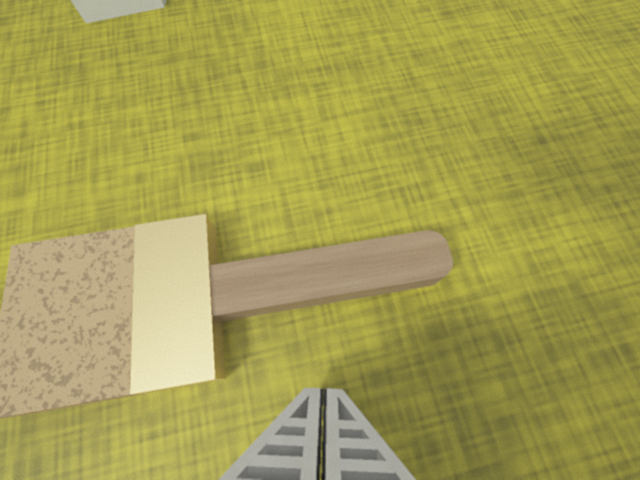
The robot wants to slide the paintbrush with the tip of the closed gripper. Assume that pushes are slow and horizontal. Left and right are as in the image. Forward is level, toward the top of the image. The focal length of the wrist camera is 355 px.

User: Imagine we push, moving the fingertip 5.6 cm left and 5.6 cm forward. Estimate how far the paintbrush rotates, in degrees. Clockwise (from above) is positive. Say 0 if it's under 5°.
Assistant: -22

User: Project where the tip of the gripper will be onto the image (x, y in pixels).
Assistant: (174, 235)

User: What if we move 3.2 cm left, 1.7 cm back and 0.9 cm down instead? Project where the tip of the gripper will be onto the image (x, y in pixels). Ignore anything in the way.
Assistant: (223, 453)

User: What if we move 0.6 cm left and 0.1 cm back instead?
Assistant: (305, 401)

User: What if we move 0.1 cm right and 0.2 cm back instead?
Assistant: (327, 405)
